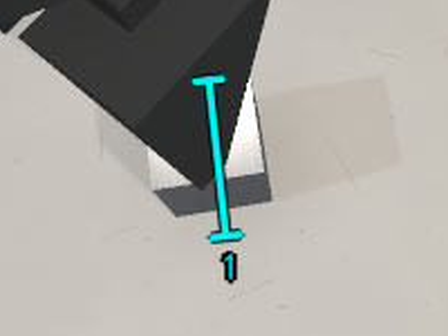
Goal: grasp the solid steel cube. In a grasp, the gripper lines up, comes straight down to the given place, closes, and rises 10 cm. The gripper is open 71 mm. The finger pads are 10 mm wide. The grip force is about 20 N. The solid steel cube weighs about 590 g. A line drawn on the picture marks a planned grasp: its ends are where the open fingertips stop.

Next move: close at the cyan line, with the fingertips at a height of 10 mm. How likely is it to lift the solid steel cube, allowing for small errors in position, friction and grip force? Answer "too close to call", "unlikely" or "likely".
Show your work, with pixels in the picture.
Open fingertips: [208, 80] and [225, 236]
Way in: clear.
The fingers overlap it by 32 mm from their tips.
Width at the pads: 42 mm
Once gripped, the pads press on it head-on.
Weight: about 590 g
Center of mass: [210, 147], 1 mm horizontally from the middle of where it's gripped
The pads can hold that.
Answer: likely
